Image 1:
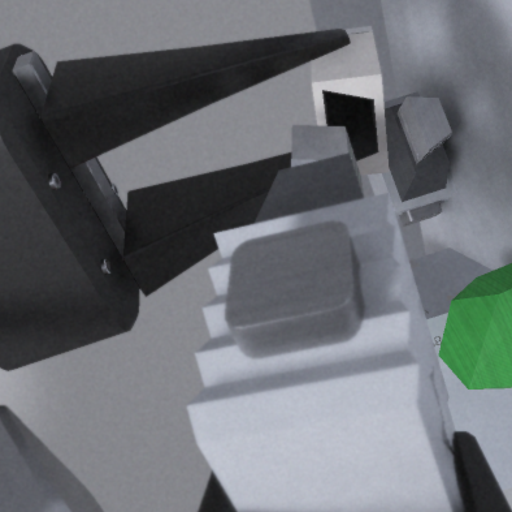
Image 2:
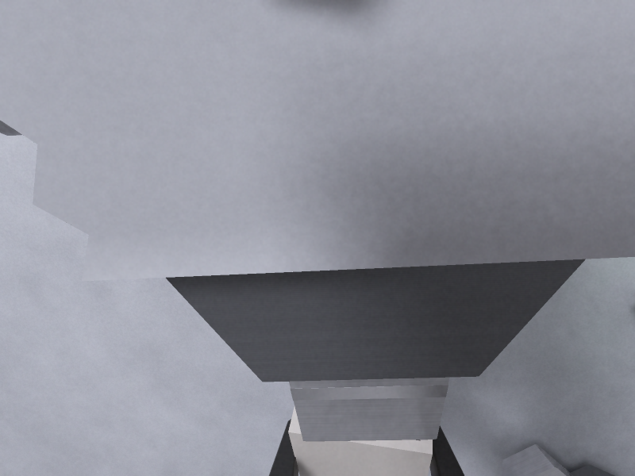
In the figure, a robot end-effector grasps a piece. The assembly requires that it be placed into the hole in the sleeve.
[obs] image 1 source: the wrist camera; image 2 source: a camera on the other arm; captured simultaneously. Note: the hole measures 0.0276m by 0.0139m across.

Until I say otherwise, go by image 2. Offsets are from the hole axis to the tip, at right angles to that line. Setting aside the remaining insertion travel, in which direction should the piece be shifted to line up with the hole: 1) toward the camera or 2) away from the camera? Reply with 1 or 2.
2
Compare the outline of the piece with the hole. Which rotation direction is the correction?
Clockwise
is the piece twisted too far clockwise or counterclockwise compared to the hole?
counterclockwise
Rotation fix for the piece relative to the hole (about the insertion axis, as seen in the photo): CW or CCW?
CW
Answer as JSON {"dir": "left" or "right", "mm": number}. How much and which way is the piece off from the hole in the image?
{"dir": "right", "mm": 1.0}
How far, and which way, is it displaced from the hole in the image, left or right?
1.0 mm right
